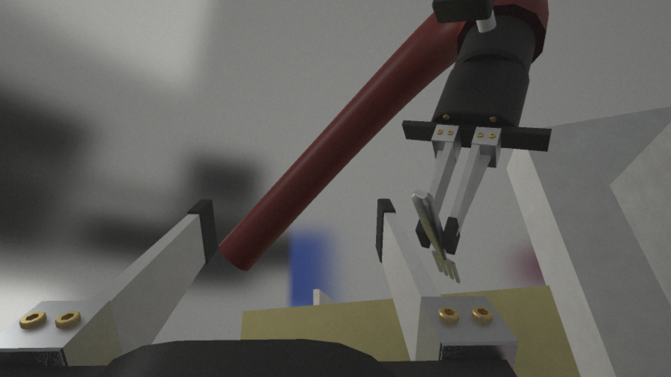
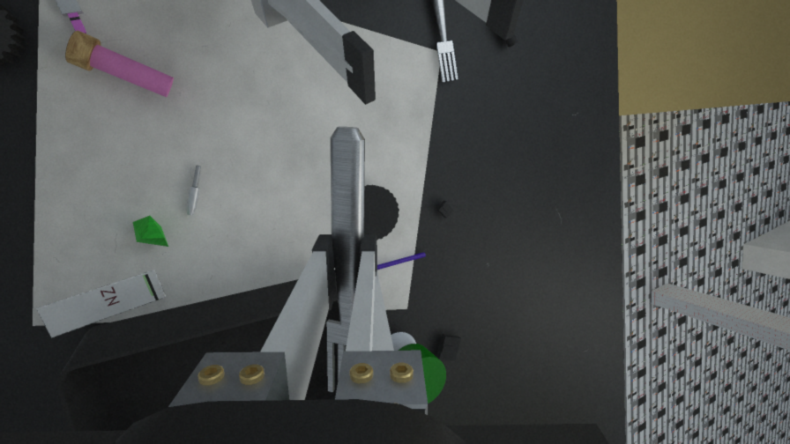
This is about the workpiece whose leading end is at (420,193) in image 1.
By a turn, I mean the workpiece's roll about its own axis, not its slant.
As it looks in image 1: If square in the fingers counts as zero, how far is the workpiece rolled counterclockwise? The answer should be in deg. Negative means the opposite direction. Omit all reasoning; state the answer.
-18
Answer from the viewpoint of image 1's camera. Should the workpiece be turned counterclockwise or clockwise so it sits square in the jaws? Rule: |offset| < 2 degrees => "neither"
counterclockwise
